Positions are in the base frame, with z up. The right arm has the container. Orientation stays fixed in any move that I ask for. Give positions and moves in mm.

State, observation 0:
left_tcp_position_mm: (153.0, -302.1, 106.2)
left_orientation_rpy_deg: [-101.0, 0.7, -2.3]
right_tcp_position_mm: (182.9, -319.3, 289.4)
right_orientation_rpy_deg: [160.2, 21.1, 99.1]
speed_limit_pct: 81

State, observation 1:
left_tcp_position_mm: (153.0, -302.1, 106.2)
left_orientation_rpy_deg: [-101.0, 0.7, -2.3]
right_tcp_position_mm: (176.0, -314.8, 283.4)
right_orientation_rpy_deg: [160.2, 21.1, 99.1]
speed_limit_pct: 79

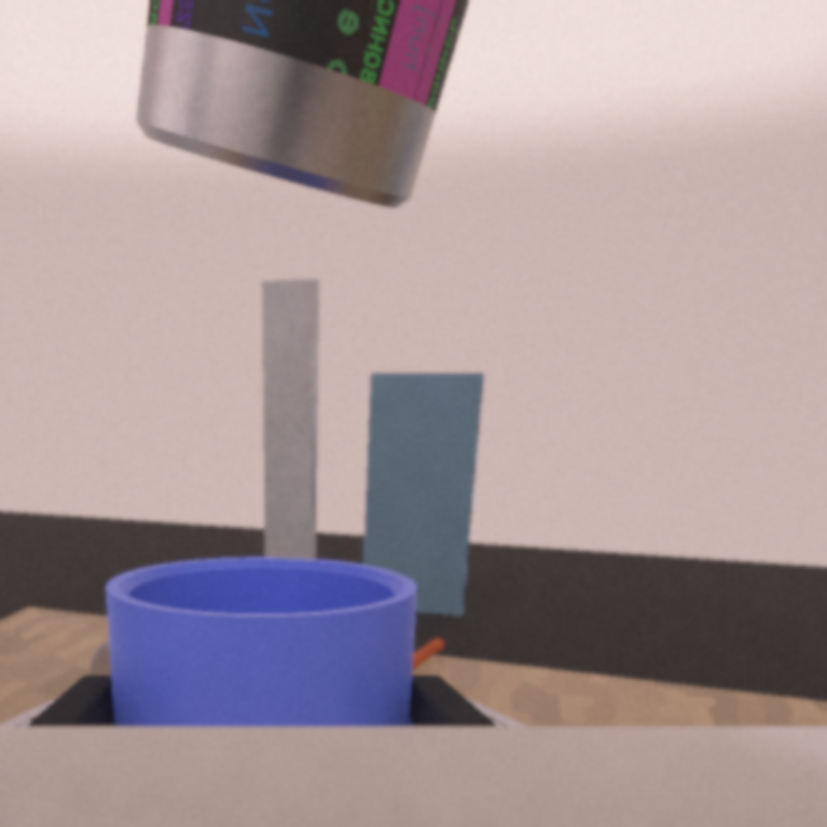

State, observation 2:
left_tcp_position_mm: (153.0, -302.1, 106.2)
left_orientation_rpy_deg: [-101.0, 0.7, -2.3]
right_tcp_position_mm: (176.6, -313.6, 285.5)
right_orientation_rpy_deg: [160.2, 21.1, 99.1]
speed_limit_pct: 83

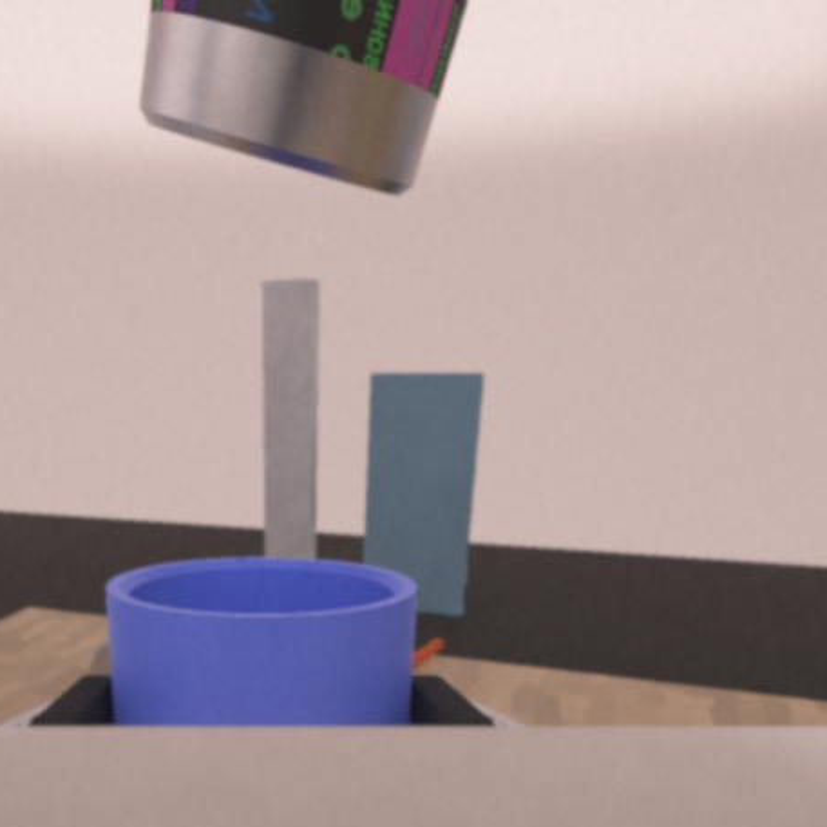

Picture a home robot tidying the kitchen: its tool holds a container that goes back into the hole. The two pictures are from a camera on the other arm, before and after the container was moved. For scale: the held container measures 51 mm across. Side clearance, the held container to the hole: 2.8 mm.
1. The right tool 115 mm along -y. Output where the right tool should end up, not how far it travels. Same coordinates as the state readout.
(176.6, -428.6, 285.5)
